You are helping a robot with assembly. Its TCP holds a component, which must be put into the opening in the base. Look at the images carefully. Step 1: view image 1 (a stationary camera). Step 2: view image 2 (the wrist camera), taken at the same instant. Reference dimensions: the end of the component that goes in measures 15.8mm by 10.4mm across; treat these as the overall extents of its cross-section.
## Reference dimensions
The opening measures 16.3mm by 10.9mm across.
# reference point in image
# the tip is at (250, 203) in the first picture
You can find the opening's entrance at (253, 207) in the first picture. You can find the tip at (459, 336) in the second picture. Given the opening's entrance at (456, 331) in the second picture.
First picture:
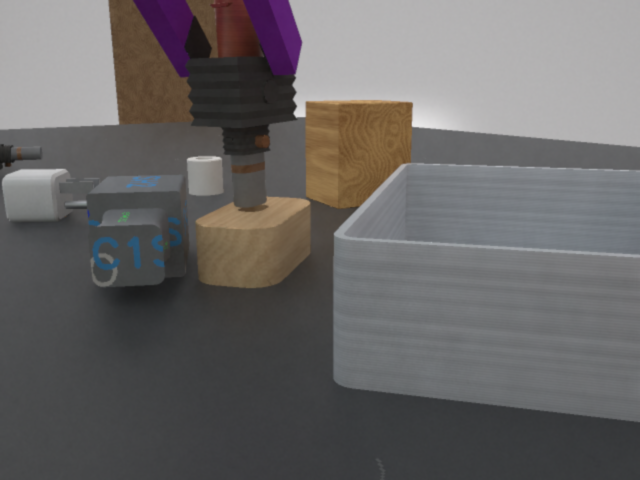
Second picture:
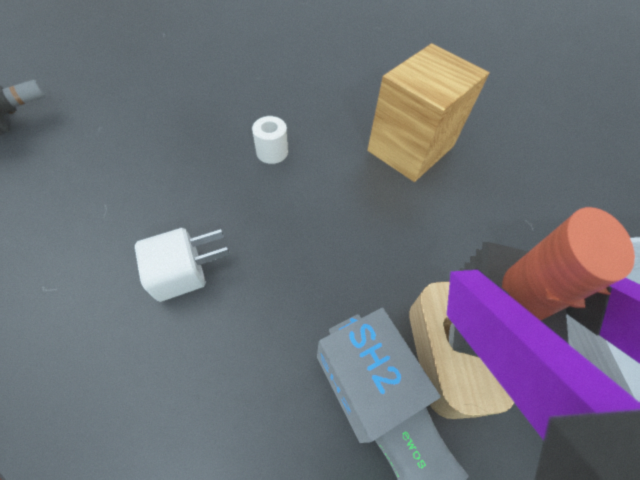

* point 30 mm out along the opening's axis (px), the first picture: (251, 137)
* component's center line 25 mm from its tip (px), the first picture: (246, 144)
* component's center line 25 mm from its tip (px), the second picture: (481, 322)
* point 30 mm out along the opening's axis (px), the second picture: (482, 311)
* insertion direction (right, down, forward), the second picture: [-0.03, 0.52, 0.85]
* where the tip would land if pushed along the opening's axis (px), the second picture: (457, 338)
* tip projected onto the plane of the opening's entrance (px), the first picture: (250, 209)
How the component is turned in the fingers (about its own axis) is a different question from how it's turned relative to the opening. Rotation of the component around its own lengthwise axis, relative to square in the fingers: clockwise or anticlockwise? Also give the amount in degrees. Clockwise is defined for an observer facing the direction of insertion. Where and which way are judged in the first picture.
20° clockwise
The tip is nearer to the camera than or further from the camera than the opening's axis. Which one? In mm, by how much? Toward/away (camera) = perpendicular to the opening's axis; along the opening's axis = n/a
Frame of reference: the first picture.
3.0 mm nearer
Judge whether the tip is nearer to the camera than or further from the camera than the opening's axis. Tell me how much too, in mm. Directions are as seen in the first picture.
3.0 mm nearer
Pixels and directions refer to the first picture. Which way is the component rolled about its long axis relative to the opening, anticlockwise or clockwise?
clockwise
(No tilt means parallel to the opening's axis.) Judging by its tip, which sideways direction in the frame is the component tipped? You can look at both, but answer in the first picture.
Right
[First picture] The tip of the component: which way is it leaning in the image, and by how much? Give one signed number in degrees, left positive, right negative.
-2°
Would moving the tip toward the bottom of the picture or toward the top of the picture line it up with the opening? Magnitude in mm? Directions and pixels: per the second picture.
3.2 mm up
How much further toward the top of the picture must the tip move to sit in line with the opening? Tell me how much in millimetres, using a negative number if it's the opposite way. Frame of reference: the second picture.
+3.2
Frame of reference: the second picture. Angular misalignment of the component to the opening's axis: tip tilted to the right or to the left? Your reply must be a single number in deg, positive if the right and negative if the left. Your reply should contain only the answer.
+1
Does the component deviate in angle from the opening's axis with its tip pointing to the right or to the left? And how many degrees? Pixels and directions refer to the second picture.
1° right
